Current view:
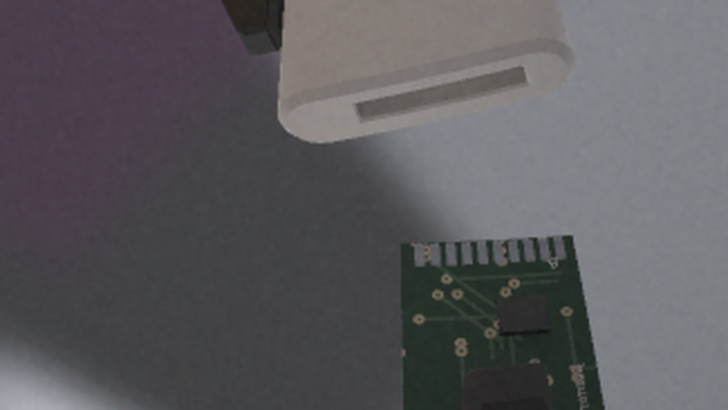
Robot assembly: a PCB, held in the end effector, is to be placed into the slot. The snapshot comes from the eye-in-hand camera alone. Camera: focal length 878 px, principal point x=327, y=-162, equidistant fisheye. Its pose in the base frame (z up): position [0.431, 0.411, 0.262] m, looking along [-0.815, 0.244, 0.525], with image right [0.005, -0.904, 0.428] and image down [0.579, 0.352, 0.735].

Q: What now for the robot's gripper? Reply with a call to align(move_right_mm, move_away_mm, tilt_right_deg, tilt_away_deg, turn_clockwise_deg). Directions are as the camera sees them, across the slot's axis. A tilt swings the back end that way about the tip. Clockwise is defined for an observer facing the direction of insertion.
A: align(-3.8, -4.1, 1, 7, -16)
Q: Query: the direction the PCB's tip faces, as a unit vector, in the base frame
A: [-0.99, 0.02, 0.15]
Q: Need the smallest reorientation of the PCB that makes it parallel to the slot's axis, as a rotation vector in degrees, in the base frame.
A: [0, -7, 1]
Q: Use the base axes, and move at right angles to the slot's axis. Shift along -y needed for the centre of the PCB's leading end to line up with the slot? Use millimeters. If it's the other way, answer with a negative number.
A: -2.6
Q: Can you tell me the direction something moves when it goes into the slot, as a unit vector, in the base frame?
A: [-1.00, 0.00, 0.03]
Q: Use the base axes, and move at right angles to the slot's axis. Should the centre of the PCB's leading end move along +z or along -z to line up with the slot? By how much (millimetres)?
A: -z, 4.9 mm
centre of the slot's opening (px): x=441, y=95
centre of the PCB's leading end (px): x=486, y=242
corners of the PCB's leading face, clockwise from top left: x=400, y=242, x=572, y=234, x=570, y=241, x=400, y=249
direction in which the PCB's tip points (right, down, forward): [0.04, -0.45, 0.89]
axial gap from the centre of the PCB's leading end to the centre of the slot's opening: 22.8 mm
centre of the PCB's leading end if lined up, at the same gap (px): x=455, y=231
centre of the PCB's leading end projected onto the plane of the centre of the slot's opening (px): x=469, y=109
